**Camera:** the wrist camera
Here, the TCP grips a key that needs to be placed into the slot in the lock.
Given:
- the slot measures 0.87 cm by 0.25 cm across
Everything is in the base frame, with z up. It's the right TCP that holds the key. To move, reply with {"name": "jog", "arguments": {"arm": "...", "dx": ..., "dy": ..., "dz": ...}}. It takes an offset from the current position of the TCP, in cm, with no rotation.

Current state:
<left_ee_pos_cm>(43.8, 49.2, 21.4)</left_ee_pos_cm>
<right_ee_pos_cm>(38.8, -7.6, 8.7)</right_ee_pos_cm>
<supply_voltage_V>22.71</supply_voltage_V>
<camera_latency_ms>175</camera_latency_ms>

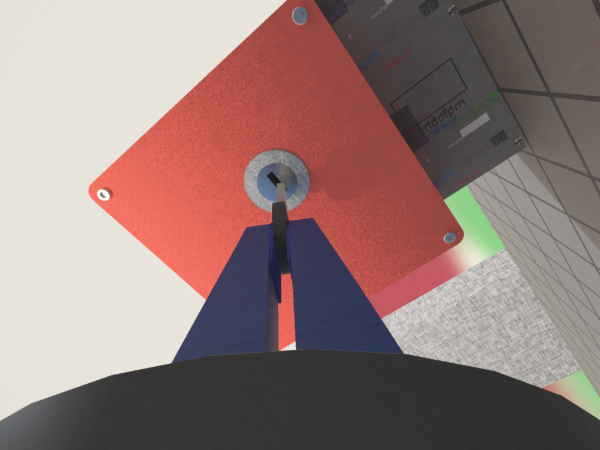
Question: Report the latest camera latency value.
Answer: 175 ms
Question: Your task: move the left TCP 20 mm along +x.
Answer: {"name": "jog", "arguments": {"arm": "left", "dx": 2.0, "dy": 0.0, "dz": 0.0}}
